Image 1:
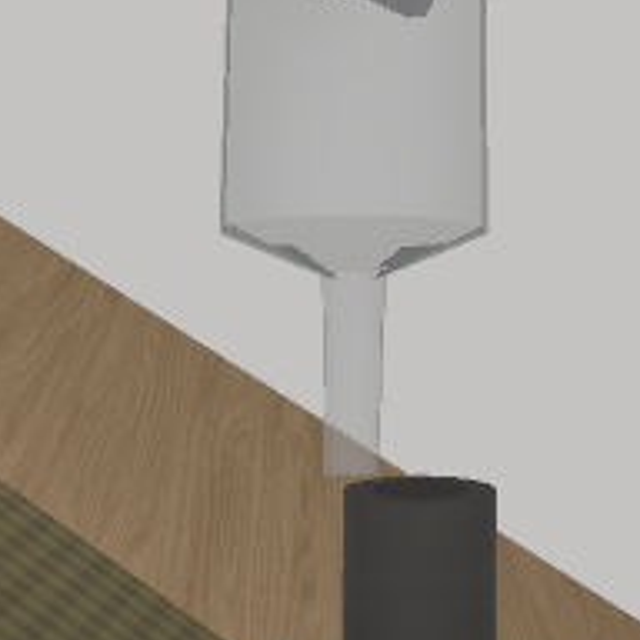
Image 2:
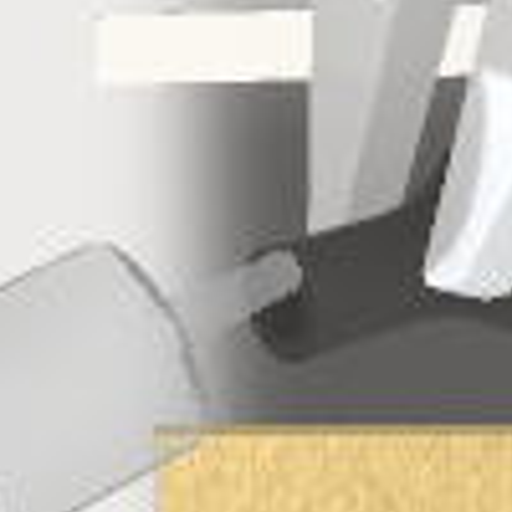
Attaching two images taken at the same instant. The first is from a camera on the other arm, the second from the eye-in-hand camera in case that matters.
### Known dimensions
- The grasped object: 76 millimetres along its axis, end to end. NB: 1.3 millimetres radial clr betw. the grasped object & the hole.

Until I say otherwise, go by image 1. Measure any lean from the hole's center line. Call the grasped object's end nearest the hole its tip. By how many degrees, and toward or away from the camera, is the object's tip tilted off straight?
10 degrees, toward the camera.

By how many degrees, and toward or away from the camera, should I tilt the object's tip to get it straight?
10 degrees, away from the camera.

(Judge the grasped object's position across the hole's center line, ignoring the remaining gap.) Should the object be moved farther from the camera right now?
Yes

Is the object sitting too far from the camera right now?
No

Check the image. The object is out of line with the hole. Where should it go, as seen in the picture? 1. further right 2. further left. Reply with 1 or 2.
1

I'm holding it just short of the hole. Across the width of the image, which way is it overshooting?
To the left.
